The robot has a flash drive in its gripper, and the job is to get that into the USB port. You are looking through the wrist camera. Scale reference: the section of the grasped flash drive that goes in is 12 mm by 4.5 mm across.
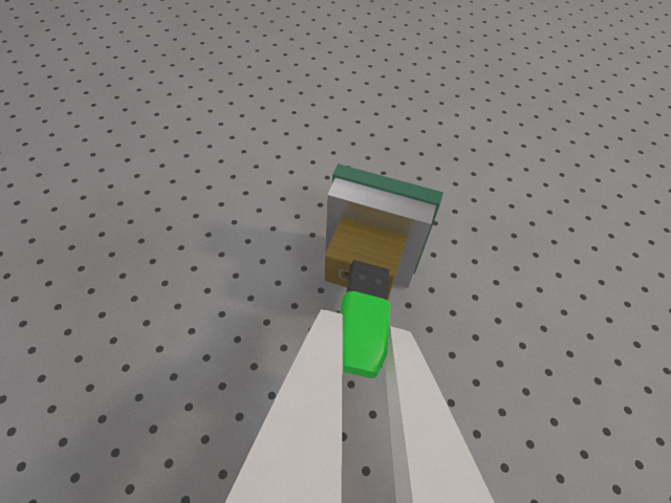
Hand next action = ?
Tilt the flash drive's tail end 11° left, pivoting on its tip. Twist it 13° counterclockwise, as seen from its tail end. Move the flash drive 2.5 mm left and 13.3 mm farther from the camera. Then push it straight in.
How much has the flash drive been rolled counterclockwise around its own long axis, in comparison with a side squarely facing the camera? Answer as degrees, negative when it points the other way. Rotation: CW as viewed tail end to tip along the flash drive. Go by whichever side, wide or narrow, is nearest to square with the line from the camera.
-16
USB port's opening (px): (357,279)
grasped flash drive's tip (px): (369,267)
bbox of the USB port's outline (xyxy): [339, 269, 375, 288]
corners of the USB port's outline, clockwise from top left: (340,269), (375,280), (374,288), (339,277)
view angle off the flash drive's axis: 56°
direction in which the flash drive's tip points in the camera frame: [0.13, -0.81, 0.57]
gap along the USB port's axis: 2.4 mm
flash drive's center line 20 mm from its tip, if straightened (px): (350,321)
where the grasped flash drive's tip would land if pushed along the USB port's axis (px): (371,261)
